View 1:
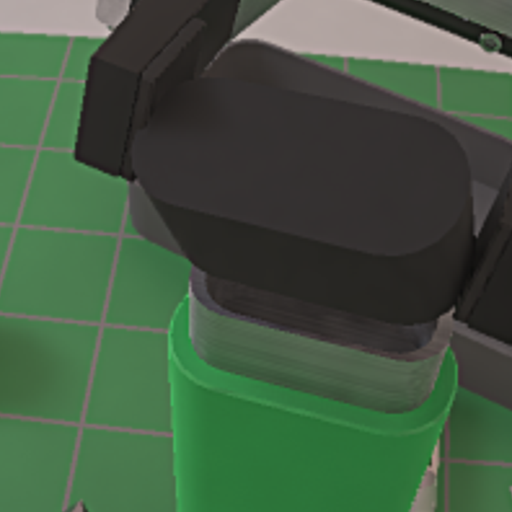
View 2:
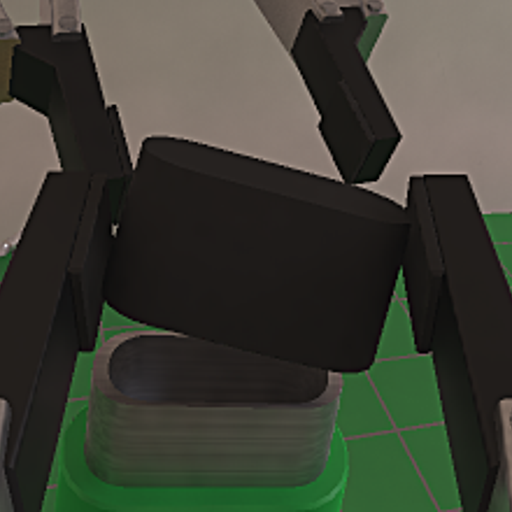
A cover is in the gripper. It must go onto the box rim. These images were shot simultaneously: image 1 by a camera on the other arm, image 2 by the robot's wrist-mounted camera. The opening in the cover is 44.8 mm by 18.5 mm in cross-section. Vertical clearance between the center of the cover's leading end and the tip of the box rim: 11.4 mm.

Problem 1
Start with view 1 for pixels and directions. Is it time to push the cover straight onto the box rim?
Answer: No. Tilt the cover's upper end 12.1° right and 14.2° away from the camera, pivoting on its lower end. Turn it 5.7° counterclockwise, as seen from its upper end. Shift the cover 1.0 mm right and 2.1 mm towards the camera. Then slide it straight on.
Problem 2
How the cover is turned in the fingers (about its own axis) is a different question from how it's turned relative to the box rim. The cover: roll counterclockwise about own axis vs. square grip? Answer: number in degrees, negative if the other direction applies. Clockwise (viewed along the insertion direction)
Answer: 3.7
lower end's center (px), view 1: (323, 239)
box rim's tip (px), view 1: (321, 295)
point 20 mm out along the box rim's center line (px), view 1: (333, 215)
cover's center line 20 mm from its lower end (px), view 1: (300, 176)
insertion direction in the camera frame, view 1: [0.01, 0.62, 0.78]
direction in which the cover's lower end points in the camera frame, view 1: [0.26, 0.44, 0.86]
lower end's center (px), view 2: (237, 320)
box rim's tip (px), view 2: (220, 368)
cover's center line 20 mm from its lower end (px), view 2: (271, 203)
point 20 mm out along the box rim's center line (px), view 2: (235, 268)
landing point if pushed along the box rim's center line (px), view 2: (228, 377)
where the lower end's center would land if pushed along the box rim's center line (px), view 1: (316, 284)
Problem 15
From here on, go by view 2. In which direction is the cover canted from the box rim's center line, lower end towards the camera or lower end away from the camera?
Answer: towards
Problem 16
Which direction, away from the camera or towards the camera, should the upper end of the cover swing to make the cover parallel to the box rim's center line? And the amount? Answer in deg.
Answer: towards, 17.1°
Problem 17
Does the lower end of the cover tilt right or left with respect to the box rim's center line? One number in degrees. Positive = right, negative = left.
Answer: -7.3
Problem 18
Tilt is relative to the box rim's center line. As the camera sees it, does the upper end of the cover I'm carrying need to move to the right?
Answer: No
